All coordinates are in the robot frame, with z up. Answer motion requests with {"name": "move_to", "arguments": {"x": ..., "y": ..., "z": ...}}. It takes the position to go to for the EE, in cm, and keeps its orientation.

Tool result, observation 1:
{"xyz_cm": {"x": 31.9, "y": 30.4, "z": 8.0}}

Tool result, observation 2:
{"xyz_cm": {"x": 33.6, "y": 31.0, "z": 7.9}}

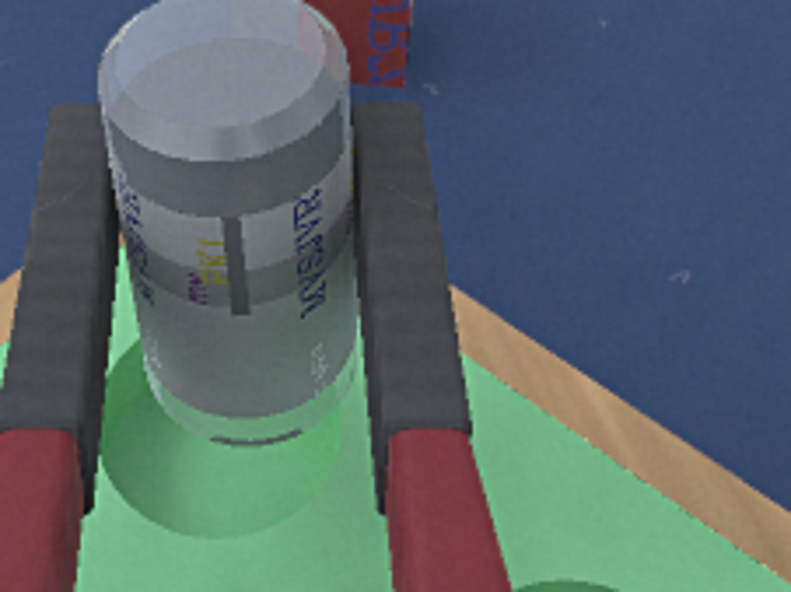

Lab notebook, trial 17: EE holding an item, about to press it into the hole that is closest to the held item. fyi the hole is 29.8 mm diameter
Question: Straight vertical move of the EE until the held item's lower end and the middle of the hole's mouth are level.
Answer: {"name": "move_to", "arguments": {"x": 33.6, "y": 31.0, "z": 6.2}}
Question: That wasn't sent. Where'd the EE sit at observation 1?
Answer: {"x": 31.9, "y": 30.4, "z": 8.0}
